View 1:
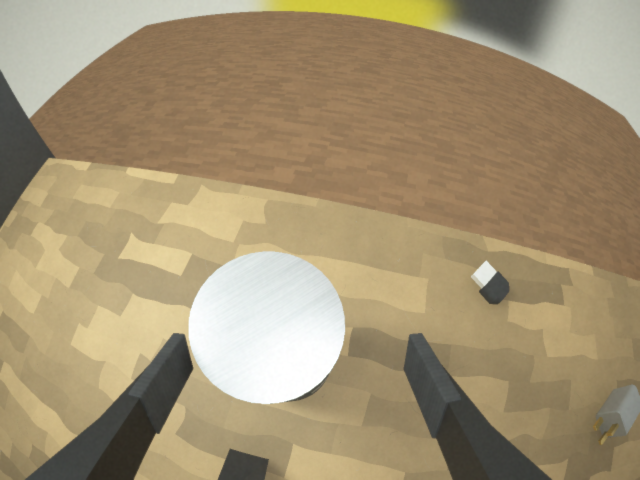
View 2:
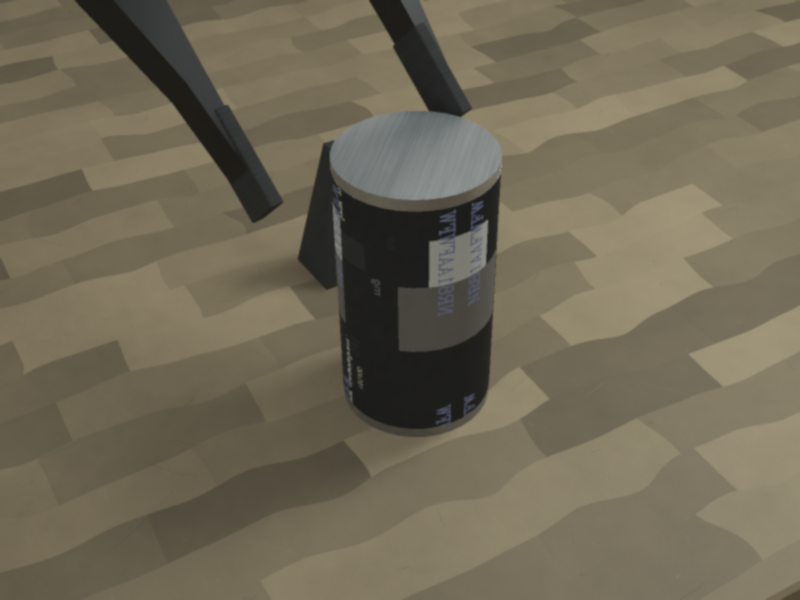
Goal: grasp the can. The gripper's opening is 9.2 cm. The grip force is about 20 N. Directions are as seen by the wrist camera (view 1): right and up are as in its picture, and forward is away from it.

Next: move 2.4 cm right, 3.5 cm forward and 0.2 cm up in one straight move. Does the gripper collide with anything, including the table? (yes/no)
yes
